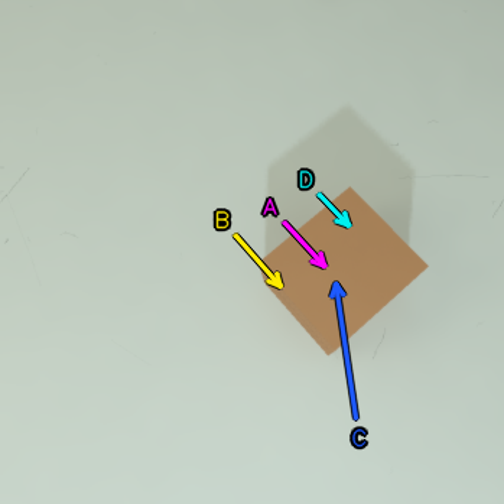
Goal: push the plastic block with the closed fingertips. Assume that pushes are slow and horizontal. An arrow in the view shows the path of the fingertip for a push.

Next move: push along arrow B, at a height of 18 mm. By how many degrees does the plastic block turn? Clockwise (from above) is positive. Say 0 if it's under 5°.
-19
